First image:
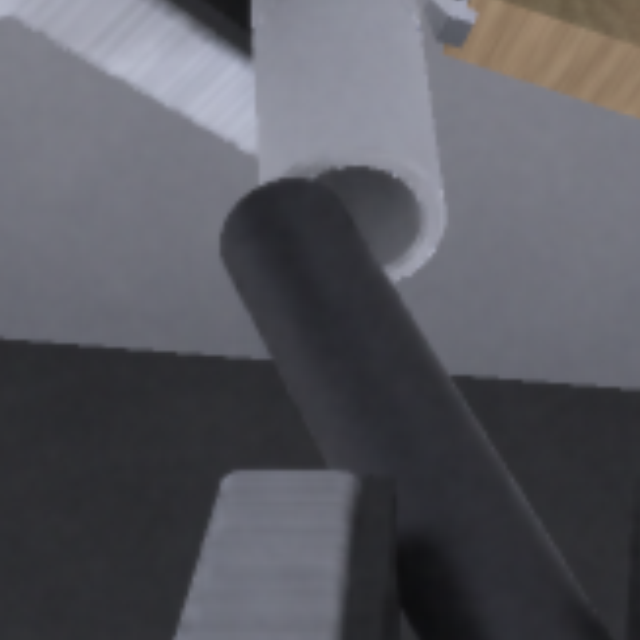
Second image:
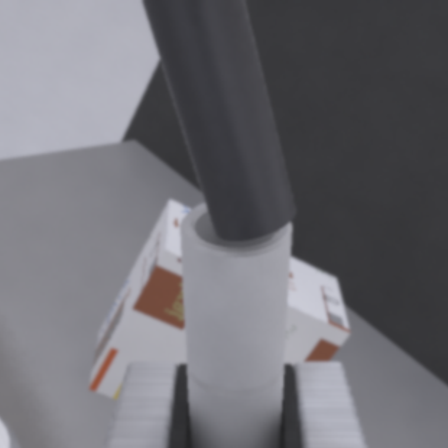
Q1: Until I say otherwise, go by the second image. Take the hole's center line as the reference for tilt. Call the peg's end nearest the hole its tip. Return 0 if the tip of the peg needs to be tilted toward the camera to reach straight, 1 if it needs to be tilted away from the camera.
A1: 1

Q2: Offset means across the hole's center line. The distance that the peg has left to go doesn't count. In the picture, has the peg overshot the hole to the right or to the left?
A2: It has overshot to the right.

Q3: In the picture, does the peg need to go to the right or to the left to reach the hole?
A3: It needs to go to the left.

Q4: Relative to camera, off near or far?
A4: Near

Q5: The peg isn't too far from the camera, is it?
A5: No, it isn't.

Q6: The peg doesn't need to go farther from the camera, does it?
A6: Yes, it does.

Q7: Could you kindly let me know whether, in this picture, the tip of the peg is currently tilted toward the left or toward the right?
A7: The tip is tilted toward the right.

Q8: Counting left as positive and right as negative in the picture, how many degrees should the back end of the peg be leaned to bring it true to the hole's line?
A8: -15°
